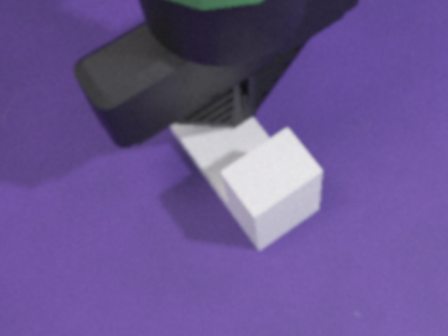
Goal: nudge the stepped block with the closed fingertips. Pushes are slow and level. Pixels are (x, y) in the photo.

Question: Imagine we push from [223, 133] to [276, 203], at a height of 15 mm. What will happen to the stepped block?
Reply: It slides along with almost no turn.
